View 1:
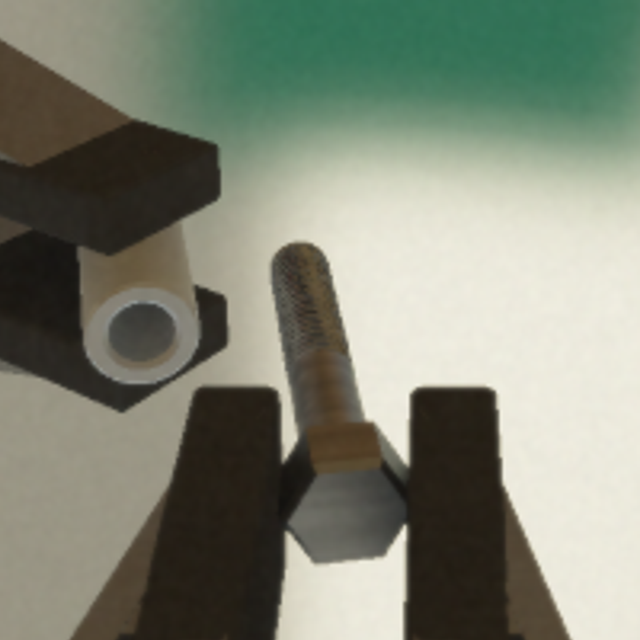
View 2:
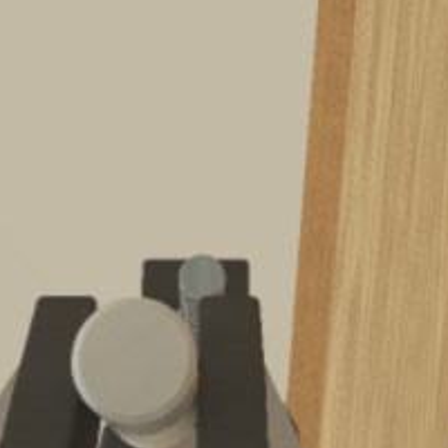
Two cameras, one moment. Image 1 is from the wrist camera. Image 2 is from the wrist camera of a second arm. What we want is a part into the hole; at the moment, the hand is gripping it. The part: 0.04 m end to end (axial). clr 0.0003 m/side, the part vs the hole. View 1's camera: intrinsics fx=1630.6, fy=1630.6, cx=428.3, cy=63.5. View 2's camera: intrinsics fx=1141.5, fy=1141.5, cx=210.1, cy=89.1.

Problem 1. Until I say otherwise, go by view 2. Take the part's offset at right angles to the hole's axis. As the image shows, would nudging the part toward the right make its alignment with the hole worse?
Yes
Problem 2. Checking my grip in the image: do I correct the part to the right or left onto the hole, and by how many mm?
Left, 5.9 mm
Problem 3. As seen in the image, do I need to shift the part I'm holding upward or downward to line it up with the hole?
downward
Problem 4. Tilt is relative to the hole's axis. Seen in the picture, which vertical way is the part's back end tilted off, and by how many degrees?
Down, 3°
